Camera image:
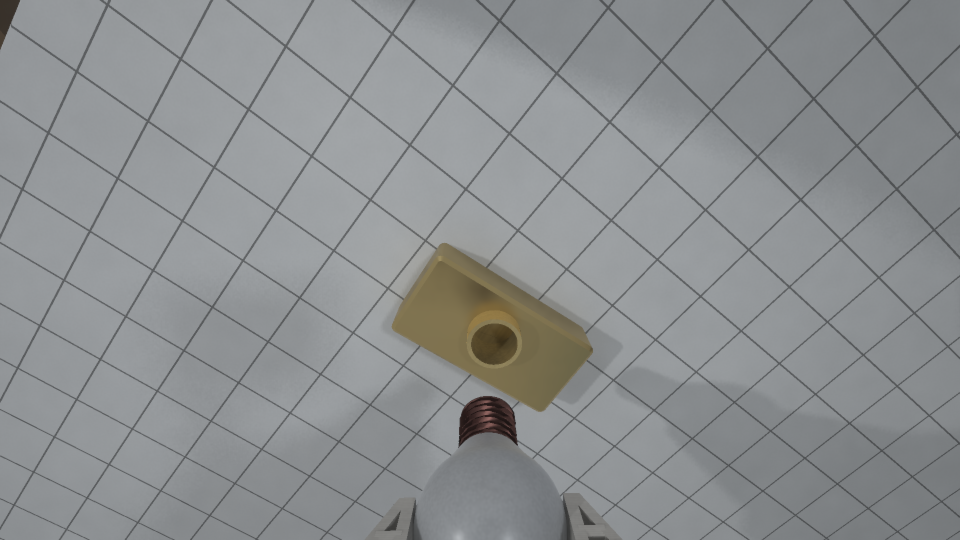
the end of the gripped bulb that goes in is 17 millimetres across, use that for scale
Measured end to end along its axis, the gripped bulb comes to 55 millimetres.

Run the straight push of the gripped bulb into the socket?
No. Move the gripped bulb 3.5 mm right and 3.0 mm towards the camera. Then slide it straight in.
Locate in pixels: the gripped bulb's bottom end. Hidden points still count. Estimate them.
(487, 417)
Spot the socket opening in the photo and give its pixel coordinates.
(494, 344)
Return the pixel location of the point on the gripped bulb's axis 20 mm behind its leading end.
(488, 466)
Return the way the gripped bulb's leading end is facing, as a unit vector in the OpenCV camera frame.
[-0.01, -0.34, 0.94]
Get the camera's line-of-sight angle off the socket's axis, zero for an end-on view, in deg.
29
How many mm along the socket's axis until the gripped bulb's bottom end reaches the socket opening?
39.5 mm
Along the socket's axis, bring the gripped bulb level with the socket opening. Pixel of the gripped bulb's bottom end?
(485, 351)
